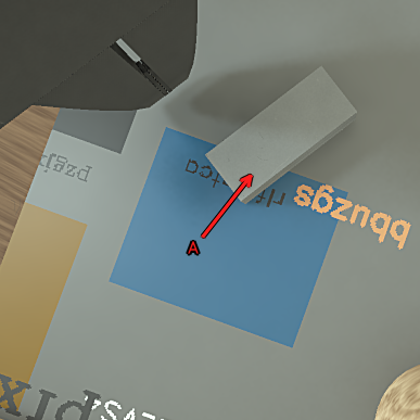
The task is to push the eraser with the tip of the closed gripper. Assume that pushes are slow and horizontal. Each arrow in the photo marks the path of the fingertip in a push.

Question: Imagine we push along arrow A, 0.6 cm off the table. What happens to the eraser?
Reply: It slides along with almost no turn.
